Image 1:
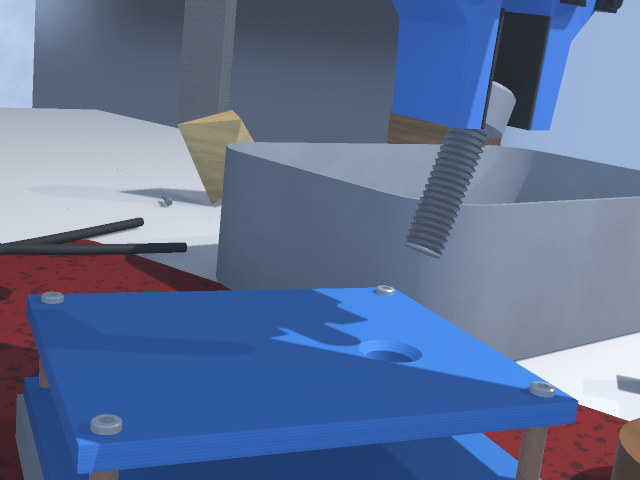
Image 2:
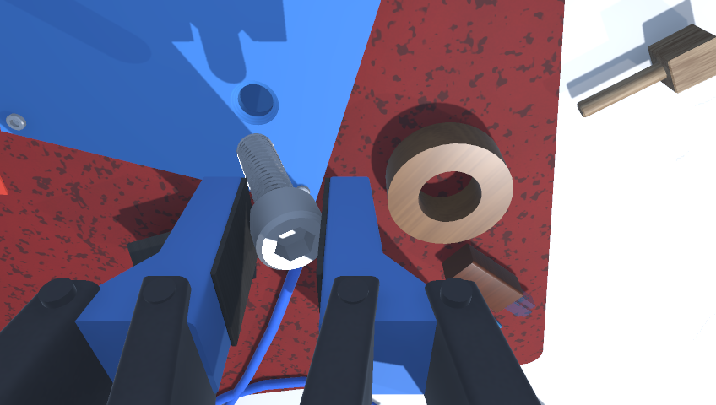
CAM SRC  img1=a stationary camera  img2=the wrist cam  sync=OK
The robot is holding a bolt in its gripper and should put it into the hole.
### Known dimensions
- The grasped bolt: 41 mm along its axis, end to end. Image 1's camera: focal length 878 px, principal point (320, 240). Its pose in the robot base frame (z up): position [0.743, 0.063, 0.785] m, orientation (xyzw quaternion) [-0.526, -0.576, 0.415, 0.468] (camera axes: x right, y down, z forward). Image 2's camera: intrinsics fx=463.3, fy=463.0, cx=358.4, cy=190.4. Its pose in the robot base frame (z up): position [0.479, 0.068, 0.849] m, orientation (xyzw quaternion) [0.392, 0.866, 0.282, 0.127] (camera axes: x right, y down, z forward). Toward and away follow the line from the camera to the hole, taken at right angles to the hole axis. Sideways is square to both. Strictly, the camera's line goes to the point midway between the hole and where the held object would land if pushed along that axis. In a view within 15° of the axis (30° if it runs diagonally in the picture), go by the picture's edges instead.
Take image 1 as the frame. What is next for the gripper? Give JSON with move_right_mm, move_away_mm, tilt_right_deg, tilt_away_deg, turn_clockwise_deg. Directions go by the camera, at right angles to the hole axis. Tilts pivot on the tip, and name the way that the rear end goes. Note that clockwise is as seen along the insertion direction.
{"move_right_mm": -4.2, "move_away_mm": -1.9, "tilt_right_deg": -14, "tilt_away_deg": -17, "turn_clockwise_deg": 0}

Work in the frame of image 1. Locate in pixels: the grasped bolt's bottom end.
(421, 251)

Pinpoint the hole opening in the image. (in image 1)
(390, 350)

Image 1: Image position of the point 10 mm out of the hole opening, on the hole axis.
(395, 310)

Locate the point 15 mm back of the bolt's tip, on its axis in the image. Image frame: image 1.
(444, 191)

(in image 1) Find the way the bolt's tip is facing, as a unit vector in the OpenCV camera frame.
[-0.37, 0.93, -0.04]

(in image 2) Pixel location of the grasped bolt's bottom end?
(254, 148)

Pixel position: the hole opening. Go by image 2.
(254, 103)

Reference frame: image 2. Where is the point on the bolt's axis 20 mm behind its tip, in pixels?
(271, 188)

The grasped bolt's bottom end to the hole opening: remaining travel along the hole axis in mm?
24 mm

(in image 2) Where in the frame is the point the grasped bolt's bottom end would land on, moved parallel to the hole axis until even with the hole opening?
(268, 109)

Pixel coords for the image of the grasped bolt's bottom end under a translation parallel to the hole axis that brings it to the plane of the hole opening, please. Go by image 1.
(408, 350)

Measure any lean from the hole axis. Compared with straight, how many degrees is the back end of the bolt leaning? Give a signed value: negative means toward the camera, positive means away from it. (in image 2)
-10°

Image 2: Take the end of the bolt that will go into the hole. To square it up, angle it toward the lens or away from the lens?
Toward the lens

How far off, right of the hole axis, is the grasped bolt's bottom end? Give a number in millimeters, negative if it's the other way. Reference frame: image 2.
5
